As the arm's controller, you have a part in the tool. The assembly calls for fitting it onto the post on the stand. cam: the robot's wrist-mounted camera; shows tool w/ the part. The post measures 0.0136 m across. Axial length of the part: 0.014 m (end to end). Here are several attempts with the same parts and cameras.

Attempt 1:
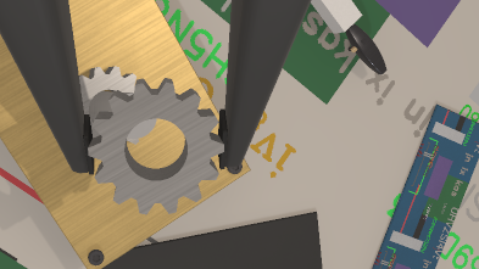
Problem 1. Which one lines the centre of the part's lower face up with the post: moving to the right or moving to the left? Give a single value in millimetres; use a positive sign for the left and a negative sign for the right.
0

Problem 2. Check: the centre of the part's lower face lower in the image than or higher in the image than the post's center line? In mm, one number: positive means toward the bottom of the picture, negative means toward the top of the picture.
5
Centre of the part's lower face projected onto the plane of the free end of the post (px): (133, 132)

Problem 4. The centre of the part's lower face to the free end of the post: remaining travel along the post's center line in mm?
Can't tell exactly when looking along the axis: probably 20 to 40 mm. A side view would help.

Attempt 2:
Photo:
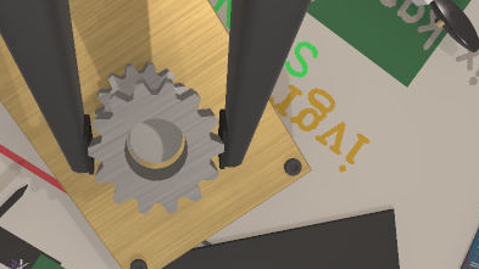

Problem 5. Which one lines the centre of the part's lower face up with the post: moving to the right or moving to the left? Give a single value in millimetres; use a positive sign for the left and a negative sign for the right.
0

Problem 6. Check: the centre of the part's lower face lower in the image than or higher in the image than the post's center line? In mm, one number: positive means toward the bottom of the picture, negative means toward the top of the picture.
0
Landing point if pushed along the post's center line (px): (155, 139)

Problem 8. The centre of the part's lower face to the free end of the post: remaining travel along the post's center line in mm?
Can't tell exactly when looking along the axis: probably 0 to 12 mm. A side view would help.

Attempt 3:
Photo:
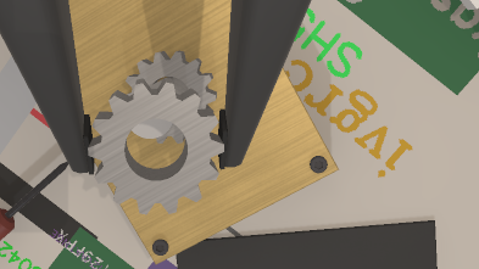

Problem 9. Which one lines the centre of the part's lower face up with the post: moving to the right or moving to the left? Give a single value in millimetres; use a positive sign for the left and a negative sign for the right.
4

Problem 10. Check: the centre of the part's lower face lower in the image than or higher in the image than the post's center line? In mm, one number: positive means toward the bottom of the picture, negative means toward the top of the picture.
5
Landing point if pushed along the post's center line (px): (162, 132)

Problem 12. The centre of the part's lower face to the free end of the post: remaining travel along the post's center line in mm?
Can't tell exactly when looking along the axis: probably 6 to 25 mm. A side view would help.

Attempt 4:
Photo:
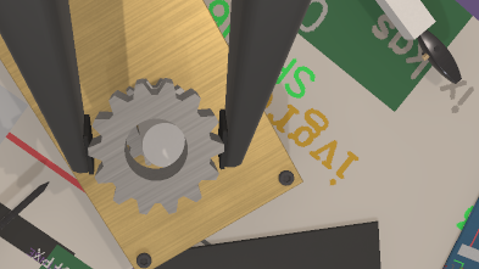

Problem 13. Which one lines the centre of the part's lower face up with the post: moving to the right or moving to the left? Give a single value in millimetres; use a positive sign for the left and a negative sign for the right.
-4

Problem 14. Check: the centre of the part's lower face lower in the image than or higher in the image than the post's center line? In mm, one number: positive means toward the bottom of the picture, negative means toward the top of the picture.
-6
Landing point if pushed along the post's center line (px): (150, 123)

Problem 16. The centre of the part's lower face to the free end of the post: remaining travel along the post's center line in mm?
Can't tell exactly when looking along the axis: probably 21 to 42 mm. A side view would help.

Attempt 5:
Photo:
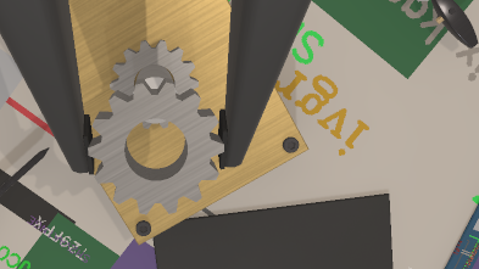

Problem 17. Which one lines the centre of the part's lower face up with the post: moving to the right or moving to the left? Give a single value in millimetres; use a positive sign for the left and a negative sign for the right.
0

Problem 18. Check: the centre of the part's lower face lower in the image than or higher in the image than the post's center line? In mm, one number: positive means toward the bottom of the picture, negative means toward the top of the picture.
7
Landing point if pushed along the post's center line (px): (155, 124)

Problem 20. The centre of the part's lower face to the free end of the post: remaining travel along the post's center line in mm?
Can't tell exactly when looking along the axis: probably 17 to 38 mm. A side view would help.

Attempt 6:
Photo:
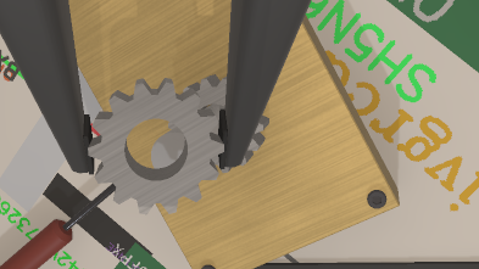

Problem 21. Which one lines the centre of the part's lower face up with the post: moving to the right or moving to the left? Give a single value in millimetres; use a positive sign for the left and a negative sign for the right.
-3

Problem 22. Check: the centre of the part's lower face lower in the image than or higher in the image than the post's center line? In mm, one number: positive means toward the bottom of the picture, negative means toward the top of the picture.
-6
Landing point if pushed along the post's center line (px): (163, 135)
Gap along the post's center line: 6 mm

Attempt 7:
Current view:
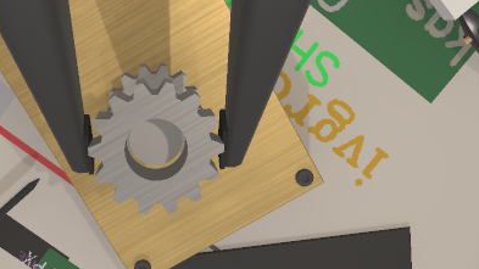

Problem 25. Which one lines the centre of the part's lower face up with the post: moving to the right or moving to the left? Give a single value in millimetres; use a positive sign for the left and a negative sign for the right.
0

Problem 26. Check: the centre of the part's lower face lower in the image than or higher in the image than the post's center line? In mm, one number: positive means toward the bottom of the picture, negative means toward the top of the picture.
0
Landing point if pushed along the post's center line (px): (155, 139)

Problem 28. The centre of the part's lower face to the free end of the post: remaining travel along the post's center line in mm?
Can't tell exactly when looking along the axis: probably 0 to 11 mm. A side view would help.

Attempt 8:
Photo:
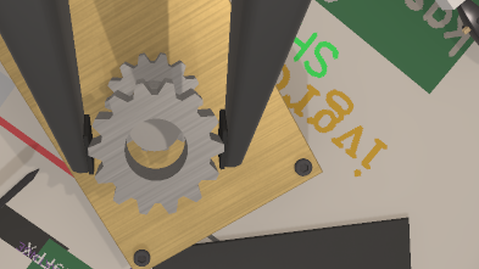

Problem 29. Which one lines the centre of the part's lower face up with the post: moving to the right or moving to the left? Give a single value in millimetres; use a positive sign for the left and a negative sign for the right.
0

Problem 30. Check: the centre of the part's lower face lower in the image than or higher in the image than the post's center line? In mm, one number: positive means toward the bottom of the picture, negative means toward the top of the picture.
3
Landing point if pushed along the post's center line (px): (155, 138)

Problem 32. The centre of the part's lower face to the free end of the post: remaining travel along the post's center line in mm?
Can't tell exactly when looking along the axis: probably 0 to 12 mm. A side view would help.
